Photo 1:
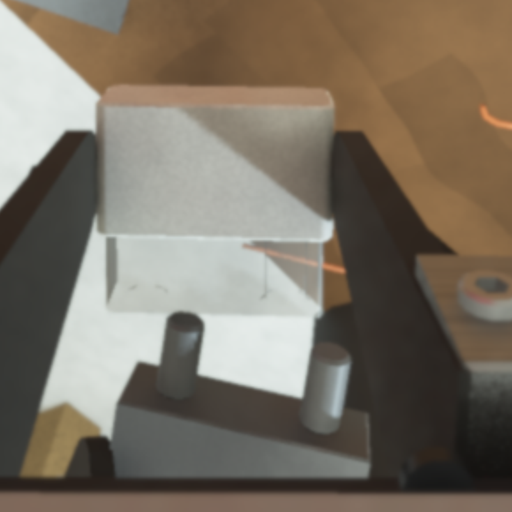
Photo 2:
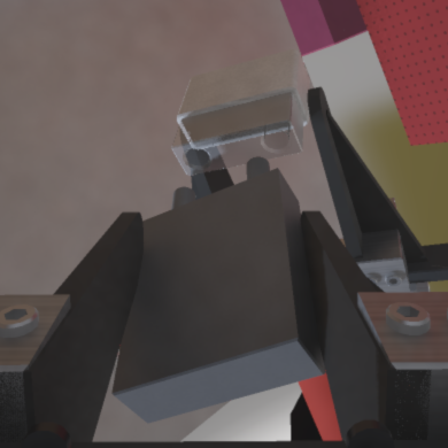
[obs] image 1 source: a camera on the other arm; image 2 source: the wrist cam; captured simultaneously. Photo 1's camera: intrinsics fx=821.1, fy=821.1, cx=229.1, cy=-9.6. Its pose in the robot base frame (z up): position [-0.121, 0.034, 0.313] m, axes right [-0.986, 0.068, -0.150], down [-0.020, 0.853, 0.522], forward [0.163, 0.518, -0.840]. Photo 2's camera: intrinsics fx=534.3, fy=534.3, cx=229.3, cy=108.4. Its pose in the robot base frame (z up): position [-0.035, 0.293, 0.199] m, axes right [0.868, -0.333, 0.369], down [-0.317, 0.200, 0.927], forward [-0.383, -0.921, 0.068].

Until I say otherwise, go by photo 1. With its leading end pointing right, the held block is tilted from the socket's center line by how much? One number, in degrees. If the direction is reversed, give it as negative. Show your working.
Leading end at (257, 335)
20 mm back along its center line: (239, 447)
If it were straight, that would be at (256, 449)
The difference has a component of 17.2 px left
At about 5.96 px/mm, that's 17.2 / 5.96 = 2.9 mm
Its tail end leans asin(2.9 / 20) = 8° that way, so its leading end points right
Answer: 8
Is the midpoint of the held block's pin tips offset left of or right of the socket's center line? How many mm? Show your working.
Leading end at (257, 335), socket at (215, 299)
Gap along the axis ≈ 2.3 mm
Pushed straight in, it lands at (257, 321)
Its miss has a component of 42.6 px right
Scale that way ≈ 5.88 px/mm
Offset = 42.6 / 5.88 = 7.2 mm
Answer: right, 7.2 mm
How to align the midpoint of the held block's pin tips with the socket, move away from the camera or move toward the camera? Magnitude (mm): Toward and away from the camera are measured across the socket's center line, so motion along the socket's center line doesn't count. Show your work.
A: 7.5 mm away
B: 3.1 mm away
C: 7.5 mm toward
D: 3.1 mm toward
Photo 1: leading end at (257, 335), socket at (215, 299)
Photo 2: leading end at (220, 179), socket at (235, 150)
Let g be the gap along the axis, d the offset away from photo 1's camera, and s the offset to the right in photo 1
s ≈ 7.2 mm
In photo 1 it looks 5.5 mm out along the axis: 0.9 g - 0.43 d + 0.01 s = 5.5
In photo 2 it looks -2.8 mm across the axis (right is positive): -0.47 d - 0.88 s = -2.8
Solving: g = 2.4 mm, d = -7.5 mm
Answer: A
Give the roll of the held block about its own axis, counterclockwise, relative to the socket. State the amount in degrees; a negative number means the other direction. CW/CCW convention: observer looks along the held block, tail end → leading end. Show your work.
Across its leading end, its midline runs from (167, 315) to (350, 355)
Matched to the socket, that would run from (165, 319) to (350, 350)
So it's rolled about 6° counterclockwise
Answer: 6
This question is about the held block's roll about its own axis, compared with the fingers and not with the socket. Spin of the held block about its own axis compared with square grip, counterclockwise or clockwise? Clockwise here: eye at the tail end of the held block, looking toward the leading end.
counterclockwise
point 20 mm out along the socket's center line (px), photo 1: (214, 408)
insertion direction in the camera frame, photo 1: [0.01, -1.00, -0.09]
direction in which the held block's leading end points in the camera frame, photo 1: [0.15, -0.98, -0.09]
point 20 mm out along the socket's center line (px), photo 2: (225, 201)
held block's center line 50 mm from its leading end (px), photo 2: (217, 333)
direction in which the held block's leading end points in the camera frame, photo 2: [0.00, -0.56, 0.83]
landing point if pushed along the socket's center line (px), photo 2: (221, 174)
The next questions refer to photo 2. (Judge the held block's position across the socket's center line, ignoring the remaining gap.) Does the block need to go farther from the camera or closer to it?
Closer to the camera, by 10.3 mm.
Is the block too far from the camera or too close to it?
Too far from the camera, by 10.3 mm.
